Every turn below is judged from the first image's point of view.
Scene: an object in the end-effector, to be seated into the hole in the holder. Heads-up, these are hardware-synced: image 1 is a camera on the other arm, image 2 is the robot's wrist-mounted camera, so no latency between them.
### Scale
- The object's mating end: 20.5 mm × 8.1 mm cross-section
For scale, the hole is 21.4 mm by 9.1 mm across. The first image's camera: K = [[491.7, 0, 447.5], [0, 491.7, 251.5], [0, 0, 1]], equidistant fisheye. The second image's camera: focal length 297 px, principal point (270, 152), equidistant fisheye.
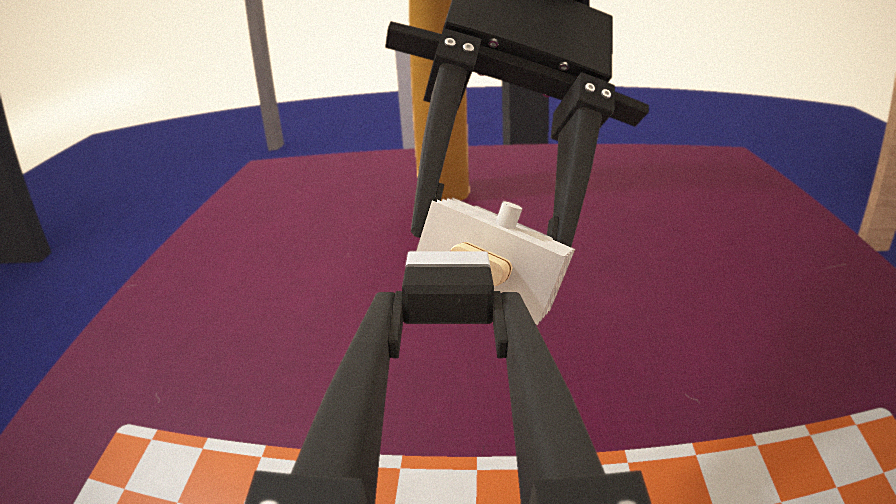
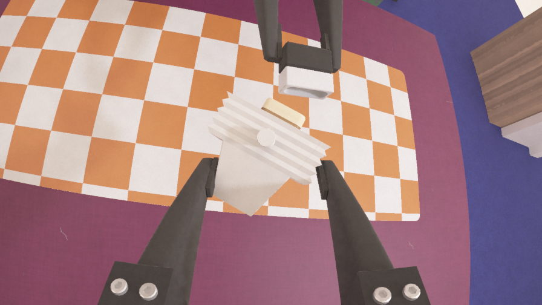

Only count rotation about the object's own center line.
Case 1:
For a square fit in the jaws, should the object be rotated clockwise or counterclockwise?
counterclockwise

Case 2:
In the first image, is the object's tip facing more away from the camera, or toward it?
toward
